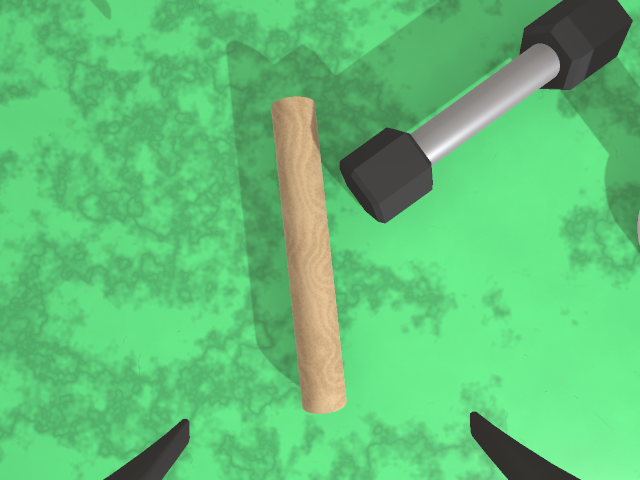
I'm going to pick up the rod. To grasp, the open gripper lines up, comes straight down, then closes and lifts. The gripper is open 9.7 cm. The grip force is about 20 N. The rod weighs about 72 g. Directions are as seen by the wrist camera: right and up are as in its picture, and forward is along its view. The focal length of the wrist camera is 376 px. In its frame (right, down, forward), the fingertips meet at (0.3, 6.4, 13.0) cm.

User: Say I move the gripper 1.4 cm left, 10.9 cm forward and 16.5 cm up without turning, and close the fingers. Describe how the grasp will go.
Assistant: The fingers miss it, and close on air.
